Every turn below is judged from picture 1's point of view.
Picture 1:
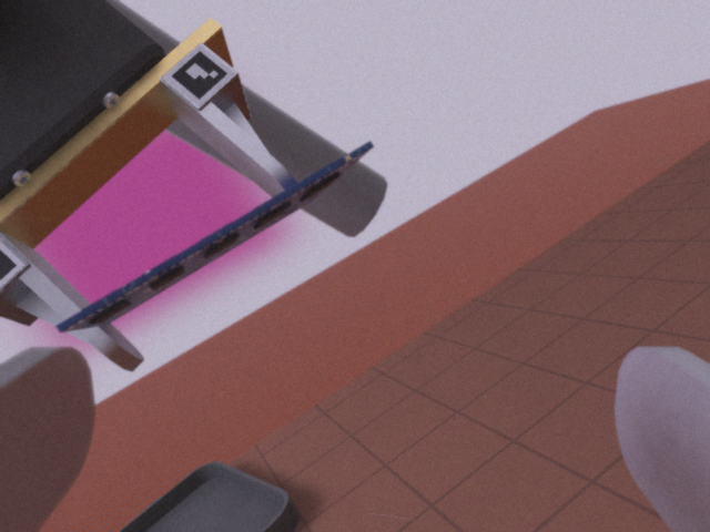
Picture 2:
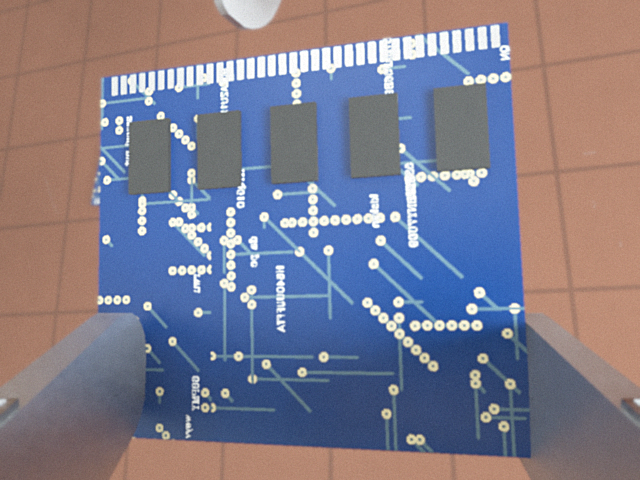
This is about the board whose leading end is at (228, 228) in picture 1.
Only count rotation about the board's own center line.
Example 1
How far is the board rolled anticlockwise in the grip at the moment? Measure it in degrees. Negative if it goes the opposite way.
-14

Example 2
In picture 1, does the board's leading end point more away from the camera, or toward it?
Toward
